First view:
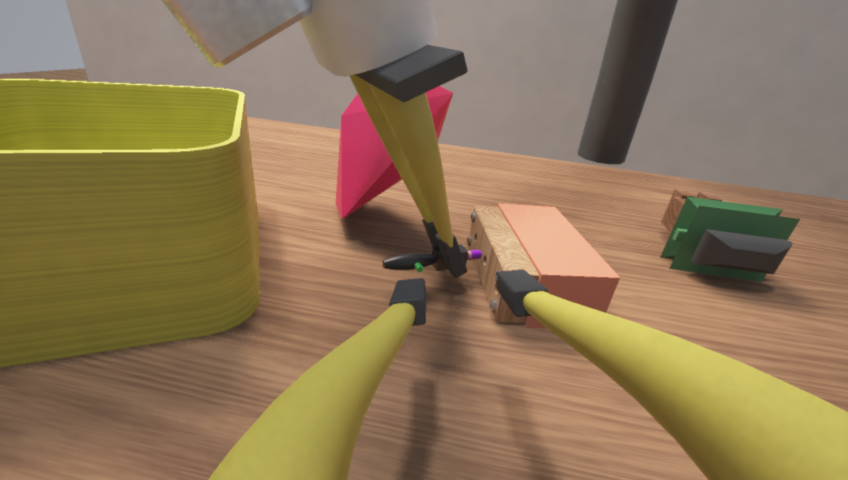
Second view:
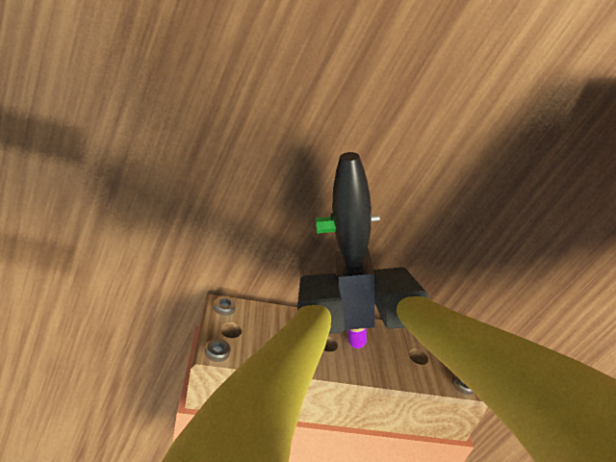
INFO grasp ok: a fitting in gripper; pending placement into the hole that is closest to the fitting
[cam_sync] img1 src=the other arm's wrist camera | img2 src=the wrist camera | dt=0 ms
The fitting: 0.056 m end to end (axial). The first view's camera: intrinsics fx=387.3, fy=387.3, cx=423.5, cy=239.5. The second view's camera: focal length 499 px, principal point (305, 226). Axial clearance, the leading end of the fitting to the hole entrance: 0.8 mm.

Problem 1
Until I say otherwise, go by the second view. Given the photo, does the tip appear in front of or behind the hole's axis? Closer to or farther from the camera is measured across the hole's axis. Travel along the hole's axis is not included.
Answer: Behind
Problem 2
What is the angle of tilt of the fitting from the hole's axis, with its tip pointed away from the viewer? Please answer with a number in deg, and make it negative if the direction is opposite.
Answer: +8
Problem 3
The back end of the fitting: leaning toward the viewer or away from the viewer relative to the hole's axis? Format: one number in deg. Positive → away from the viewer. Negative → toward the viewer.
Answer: -8
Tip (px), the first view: (480, 254)
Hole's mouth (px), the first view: (484, 260)
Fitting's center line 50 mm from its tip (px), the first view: (394, 263)
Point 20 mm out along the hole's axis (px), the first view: (448, 258)
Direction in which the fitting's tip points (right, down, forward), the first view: [0.92, -0.08, 0.39]
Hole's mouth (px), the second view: (327, 343)
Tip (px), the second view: (357, 342)
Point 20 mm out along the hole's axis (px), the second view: (347, 286)
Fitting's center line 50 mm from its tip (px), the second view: (350, 181)
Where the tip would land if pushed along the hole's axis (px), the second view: (356, 344)
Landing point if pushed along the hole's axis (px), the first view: (481, 254)
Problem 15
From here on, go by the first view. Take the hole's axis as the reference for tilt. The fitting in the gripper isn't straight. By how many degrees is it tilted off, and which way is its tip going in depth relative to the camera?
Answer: 16°, tip away from the camera
